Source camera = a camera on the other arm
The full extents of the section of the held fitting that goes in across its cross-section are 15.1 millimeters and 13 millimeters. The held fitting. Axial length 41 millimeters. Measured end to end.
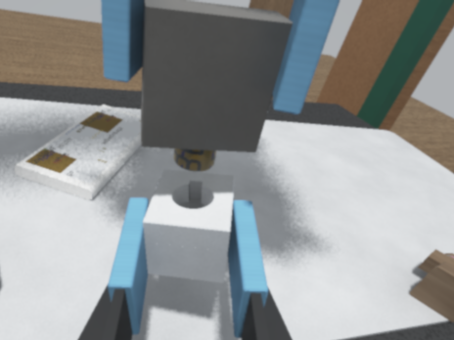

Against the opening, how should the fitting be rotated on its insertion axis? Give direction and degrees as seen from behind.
Clockwise 15.3°
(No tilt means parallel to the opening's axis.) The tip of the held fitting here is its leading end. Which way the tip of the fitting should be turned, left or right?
It should be turned to the right.
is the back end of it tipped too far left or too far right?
right
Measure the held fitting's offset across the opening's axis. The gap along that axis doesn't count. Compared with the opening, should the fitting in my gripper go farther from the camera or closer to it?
It should go closer to the camera.
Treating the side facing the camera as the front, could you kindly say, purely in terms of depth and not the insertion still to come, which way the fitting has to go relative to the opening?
Toward the front
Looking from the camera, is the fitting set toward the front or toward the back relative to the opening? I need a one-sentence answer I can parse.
It is set toward the back.
